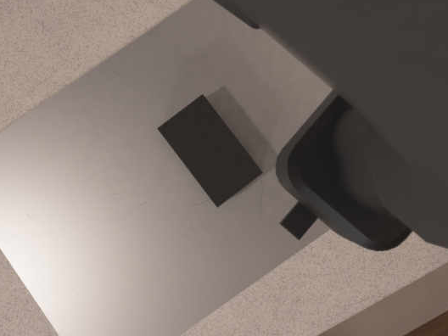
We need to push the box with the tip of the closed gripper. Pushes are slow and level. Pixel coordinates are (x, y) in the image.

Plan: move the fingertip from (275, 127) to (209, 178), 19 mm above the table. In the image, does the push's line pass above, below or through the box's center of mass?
Below it

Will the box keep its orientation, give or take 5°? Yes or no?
No
